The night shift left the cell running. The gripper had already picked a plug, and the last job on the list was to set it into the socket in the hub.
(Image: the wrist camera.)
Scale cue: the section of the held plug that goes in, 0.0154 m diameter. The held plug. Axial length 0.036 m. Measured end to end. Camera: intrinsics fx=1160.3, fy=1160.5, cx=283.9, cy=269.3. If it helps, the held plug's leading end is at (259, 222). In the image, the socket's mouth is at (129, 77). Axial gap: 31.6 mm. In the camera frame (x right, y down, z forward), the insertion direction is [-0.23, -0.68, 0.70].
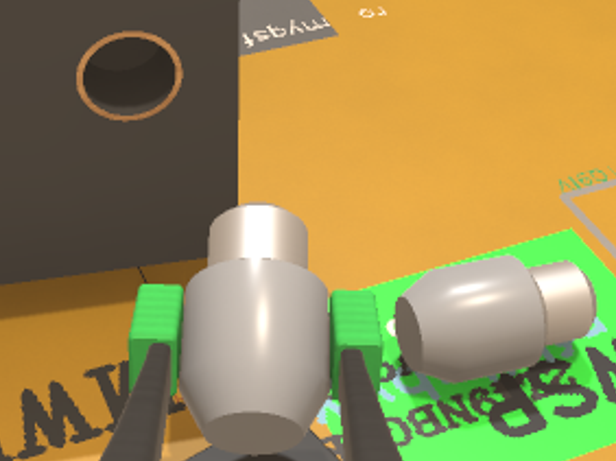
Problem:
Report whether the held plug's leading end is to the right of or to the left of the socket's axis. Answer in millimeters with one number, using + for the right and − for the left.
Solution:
13.9
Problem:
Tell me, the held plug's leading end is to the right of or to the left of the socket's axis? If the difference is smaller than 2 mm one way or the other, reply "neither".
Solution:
right
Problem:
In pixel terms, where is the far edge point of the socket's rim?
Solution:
(141, 113)
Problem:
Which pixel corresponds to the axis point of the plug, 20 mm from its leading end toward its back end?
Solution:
(256, 332)
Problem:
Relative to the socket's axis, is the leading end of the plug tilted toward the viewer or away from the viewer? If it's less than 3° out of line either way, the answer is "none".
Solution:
toward
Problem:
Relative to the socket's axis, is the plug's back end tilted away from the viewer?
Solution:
yes
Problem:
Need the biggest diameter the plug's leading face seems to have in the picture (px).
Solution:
68
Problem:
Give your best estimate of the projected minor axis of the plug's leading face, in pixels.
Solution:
39
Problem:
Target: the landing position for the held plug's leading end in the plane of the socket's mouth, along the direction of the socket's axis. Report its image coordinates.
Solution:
(221, 105)
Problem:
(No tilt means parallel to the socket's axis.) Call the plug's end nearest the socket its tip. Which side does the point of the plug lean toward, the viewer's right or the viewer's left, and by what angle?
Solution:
The viewer's right, 15°
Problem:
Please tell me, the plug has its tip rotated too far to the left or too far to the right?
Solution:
Too far to the right.
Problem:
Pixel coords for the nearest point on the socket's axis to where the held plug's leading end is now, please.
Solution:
(157, 195)
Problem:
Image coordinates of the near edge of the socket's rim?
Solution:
(117, 38)
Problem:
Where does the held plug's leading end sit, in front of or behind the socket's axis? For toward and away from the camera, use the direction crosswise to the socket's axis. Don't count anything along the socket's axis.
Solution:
behind
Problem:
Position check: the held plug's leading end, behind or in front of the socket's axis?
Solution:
behind
